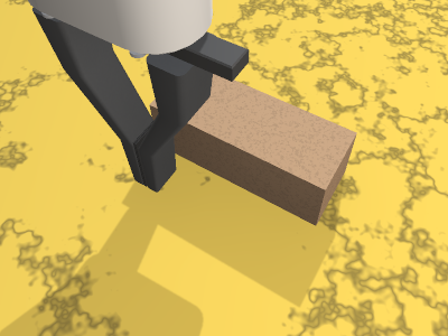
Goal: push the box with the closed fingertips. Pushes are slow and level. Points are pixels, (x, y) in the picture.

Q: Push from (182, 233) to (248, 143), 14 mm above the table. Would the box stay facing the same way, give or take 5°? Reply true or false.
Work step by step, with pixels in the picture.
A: In the picture, it goes mostly up.
The center of mass is at (249, 138).
The push's line passes through the center of mass.
Pushing up, through the center of mass, slides it with almost no turn.
Answer: true
